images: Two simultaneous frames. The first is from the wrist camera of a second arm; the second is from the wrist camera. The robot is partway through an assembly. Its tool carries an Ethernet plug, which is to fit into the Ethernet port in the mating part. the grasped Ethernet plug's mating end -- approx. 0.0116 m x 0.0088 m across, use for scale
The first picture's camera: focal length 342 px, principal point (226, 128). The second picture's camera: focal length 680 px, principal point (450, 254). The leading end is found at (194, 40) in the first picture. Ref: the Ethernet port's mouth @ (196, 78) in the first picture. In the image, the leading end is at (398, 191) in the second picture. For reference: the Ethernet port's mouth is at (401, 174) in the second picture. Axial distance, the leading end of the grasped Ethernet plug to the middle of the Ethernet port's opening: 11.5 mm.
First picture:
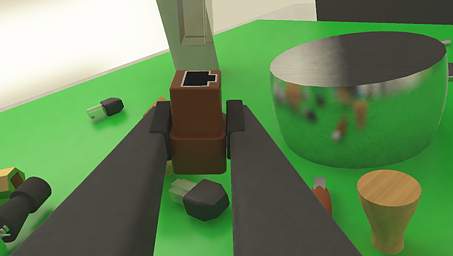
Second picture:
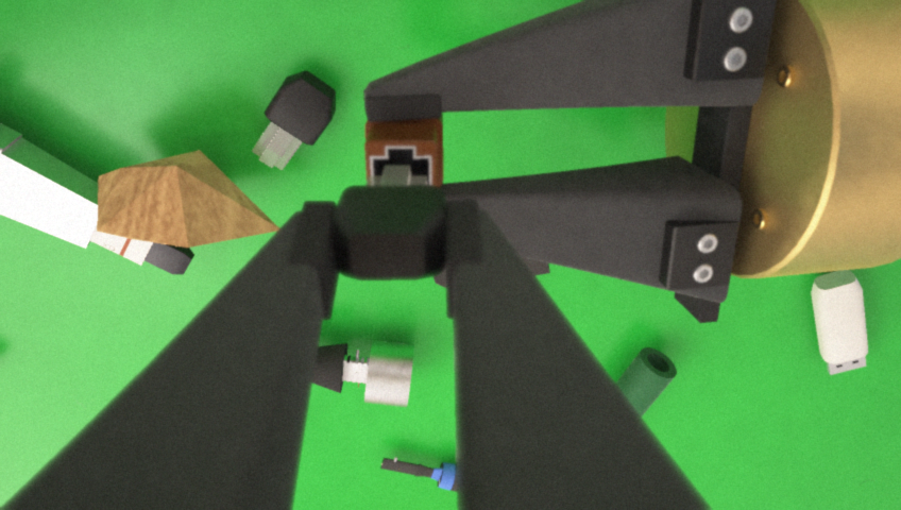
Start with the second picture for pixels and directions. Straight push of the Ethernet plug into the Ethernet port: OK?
Yes. It's lined up and straight, so guide it straight in.
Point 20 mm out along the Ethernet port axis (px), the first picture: (192, 9)
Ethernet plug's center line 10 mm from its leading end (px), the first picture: (192, 4)
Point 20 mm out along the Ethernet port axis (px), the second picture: (396, 205)
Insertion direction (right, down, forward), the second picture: [-0.02, -0.40, 0.91]
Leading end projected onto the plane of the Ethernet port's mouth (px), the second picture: (401, 174)
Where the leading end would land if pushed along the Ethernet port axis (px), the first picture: (196, 78)
